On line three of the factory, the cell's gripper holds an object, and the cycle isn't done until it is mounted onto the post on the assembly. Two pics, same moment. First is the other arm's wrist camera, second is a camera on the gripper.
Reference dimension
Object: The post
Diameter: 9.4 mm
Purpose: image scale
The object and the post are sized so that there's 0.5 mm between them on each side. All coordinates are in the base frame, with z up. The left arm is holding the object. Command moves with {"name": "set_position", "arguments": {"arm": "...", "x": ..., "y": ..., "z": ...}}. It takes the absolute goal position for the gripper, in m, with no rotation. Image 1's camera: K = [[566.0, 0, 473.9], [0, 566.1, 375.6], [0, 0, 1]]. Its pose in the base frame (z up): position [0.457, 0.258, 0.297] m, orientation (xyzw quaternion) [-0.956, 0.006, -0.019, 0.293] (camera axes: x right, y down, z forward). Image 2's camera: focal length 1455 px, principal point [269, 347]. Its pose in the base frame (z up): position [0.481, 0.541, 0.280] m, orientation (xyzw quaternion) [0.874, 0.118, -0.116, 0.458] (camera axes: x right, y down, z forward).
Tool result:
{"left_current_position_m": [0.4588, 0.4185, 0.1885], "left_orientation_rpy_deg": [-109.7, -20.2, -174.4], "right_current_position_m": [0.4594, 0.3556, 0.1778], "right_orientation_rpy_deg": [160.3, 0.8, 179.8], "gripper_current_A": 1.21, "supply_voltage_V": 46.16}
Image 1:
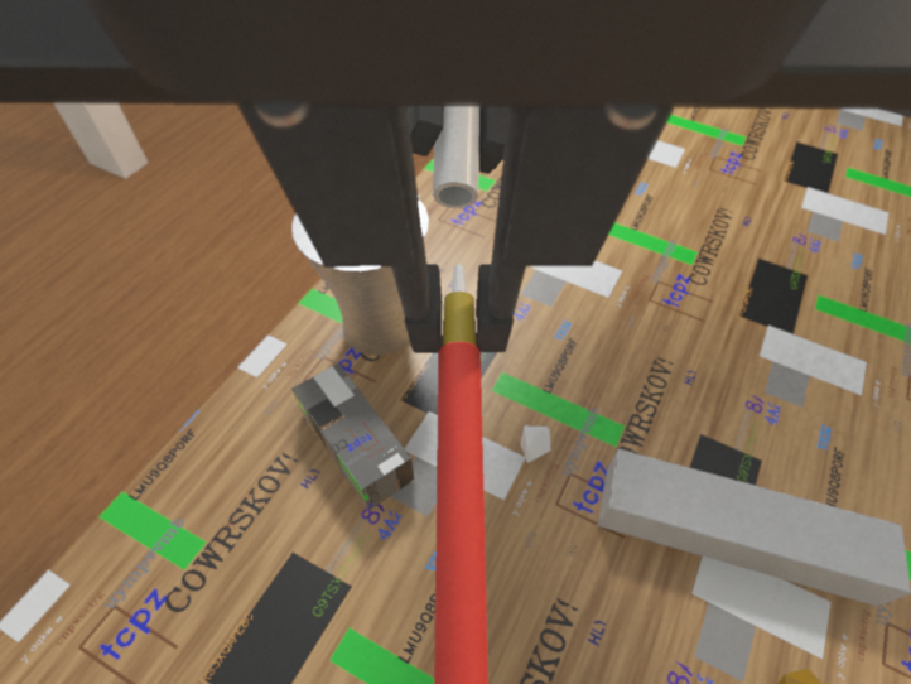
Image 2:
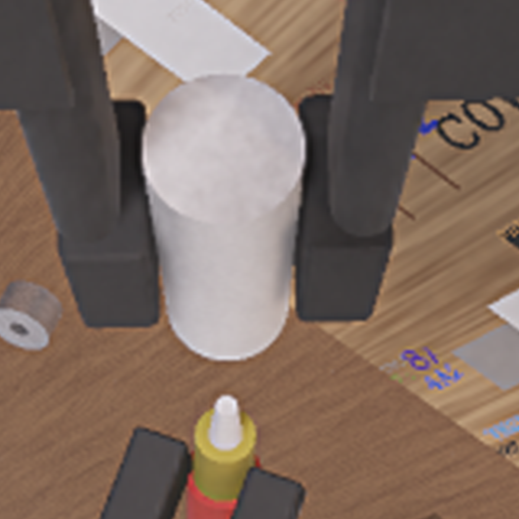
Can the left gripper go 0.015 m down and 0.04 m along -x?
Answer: {"name": "set_position", "arguments": {"arm": "left", "x": 0.4188, "y": 0.4185, "z": 0.1735}}
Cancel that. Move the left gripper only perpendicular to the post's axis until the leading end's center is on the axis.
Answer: {"name": "set_position", "arguments": {"arm": "left", "x": 0.4598, "y": 0.4182, "z": 0.1903}}
